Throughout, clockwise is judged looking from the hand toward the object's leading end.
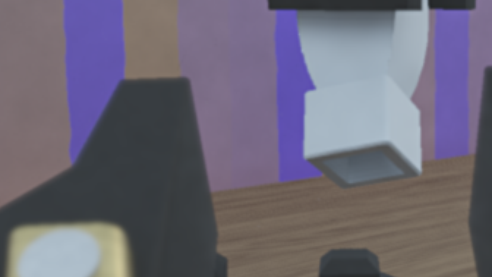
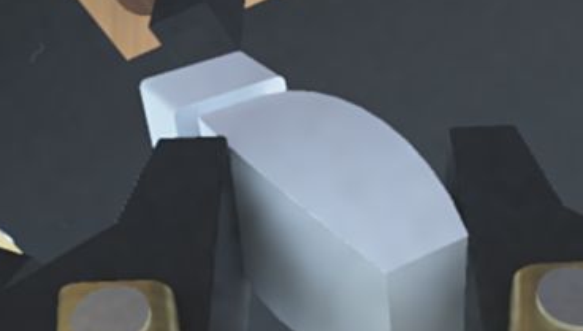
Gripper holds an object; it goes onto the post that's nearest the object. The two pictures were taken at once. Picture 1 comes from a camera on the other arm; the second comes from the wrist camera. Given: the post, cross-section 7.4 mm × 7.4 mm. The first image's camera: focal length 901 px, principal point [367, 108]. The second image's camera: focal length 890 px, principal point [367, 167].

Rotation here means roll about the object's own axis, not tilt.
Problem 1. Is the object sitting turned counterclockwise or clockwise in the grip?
Counterclockwise
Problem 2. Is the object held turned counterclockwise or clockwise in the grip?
Counterclockwise
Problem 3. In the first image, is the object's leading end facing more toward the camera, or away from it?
Toward
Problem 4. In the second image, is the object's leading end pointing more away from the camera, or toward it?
Away
